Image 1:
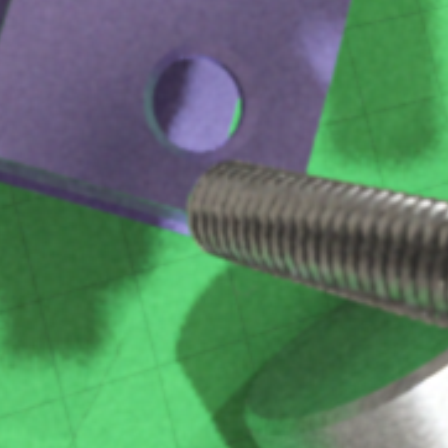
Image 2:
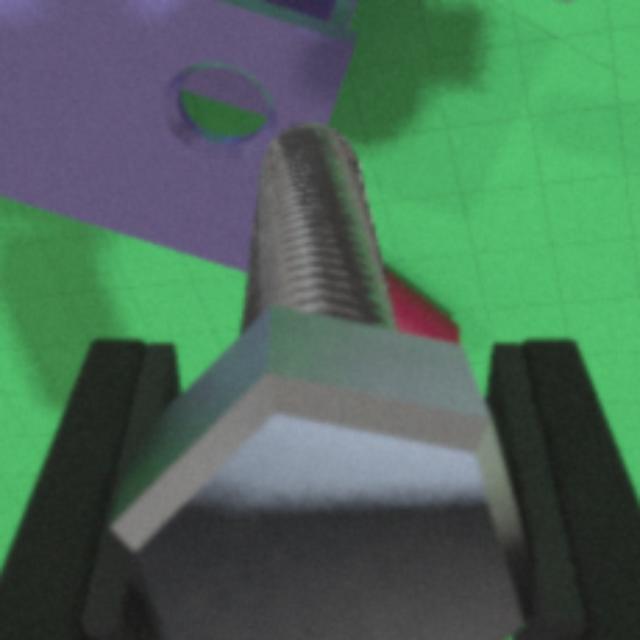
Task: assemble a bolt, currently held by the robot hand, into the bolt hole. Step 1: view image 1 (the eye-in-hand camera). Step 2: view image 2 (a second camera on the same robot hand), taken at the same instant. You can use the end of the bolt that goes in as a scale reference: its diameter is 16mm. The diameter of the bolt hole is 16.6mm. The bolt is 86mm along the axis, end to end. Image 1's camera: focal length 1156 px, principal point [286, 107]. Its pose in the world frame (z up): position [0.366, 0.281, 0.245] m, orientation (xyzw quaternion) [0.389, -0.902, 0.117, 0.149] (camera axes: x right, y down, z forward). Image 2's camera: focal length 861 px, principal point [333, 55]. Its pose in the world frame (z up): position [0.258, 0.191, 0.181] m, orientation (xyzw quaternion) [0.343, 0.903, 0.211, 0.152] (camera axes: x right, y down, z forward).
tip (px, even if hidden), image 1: [224, 208]
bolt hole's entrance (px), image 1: [202, 102]
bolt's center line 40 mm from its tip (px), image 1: [408, 253]
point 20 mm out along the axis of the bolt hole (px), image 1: [240, 89]
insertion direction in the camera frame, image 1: [-0.36, 0.10, 0.93]
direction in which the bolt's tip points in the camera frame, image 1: [-0.64, -0.08, 0.76]
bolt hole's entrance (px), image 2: [219, 113]
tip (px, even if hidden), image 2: [310, 168]
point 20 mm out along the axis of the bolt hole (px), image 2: [188, 182]
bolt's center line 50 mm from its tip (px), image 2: [318, 315]
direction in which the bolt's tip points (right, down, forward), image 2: [-0.04, -0.18, 0.98]
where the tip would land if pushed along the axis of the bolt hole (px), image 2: [322, 123]
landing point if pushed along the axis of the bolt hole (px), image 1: [200, 209]
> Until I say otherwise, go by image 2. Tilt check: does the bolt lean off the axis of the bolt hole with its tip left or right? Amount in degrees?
left, 3°
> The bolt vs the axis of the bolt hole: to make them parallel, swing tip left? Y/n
no
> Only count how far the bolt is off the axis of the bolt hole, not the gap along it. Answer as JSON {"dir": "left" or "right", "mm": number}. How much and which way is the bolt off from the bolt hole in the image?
{"dir": "right", "mm": 17.5}
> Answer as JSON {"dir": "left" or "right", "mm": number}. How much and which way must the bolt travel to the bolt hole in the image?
{"dir": "left", "mm": 17.5}
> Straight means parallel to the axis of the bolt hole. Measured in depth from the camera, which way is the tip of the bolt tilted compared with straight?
Away from the camera
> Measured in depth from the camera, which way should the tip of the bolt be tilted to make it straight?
Toward the camera
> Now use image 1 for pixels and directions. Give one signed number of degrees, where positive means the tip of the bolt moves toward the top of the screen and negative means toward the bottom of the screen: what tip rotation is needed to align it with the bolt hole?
-13
